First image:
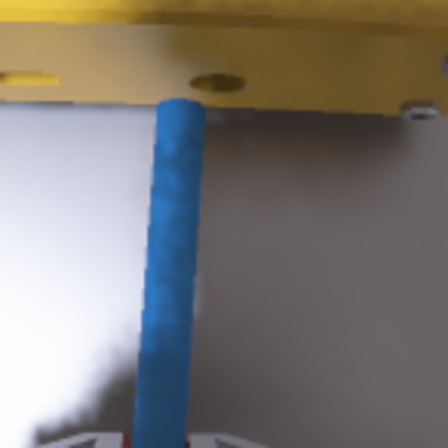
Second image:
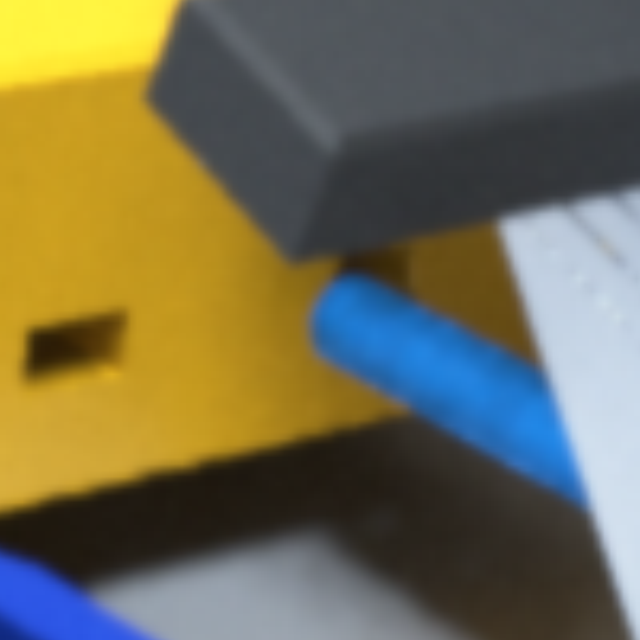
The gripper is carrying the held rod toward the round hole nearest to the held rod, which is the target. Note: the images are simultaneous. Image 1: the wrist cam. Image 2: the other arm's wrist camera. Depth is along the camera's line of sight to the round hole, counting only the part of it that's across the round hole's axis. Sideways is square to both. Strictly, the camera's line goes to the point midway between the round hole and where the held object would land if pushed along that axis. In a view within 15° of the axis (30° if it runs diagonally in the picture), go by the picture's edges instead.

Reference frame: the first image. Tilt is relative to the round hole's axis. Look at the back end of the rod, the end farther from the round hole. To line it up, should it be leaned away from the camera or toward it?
Away

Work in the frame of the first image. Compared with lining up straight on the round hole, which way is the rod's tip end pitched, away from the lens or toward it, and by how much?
Away from the lens, 3.1°

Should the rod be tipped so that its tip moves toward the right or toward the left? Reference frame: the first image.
Its tip should move toward the left.

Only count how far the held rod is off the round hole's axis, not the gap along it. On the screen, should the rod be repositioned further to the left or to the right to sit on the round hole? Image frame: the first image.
It should be repositioned further to the right.

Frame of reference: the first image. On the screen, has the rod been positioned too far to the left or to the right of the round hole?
It has been positioned too far to the left.

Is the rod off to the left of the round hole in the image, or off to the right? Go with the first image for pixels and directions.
It's off to the left.
